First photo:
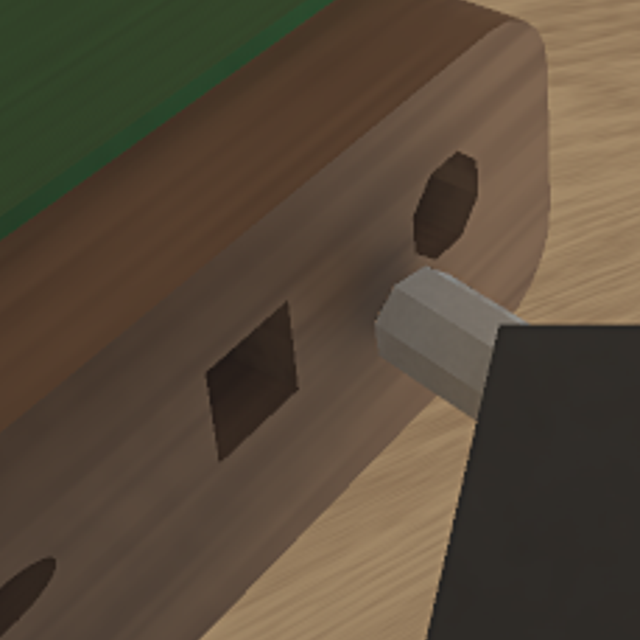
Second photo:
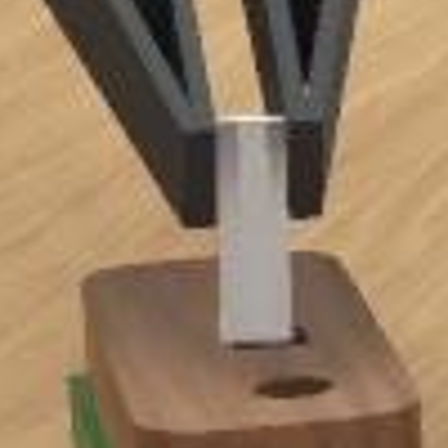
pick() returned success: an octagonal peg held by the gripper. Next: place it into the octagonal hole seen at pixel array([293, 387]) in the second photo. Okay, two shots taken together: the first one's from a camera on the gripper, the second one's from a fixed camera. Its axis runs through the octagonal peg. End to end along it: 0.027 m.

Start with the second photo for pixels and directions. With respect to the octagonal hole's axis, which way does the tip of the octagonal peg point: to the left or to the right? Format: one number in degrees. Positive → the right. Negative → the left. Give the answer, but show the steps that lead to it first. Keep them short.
Tip at [256, 342]
20 mm back along its center line: [250, 173]
If it were straight, that would be at [245, 177]
The difference has a component of 5.3 px to the right
At about 8.43 px/mm, that's 5.3 / 8.43 = 0.6 mm
Its rear end leans asin(0.6 / 20) = 2° that way, so its tip points to the left
Answer: -2
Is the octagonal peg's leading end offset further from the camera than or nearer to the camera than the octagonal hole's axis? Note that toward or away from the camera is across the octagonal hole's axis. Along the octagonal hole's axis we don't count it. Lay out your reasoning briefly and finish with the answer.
The second photo: tip at [256, 342], octagonal hole at [293, 387]
The first photo: tip at [410, 312], octagonal hole at [446, 205]
Let g be the gap along the axis, d the offset away from the second photo's camera, and s the offset to the right in the second photo
s ≈ -4.0 mm
In the second photo it looks 5.7 mm out along the axis: 0.97 g + 0.25 d = 5.7
In the first photo it looks 9.2 mm across the axis (down is positive): 0.63 d - 0.78 s = 9.2
Solving: g = 3.4 mm, d = 9.7 mm
Answer: Further
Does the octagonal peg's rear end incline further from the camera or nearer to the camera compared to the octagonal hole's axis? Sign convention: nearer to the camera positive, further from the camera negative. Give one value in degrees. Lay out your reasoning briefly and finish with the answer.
If it were straight, the octagonal peg would be seen about 76° from end-on
It's seen about 88° from end-on
Its rear end leans 88 - 76 = 12° further from the camera, so its tip points nearer to the camera
Answer: -12
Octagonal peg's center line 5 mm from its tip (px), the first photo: [450, 338]
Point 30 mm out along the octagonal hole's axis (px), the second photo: [276, 137]
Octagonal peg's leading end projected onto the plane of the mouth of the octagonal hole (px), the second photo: [258, 369]
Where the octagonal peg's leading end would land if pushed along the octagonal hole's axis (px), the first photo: [377, 297]
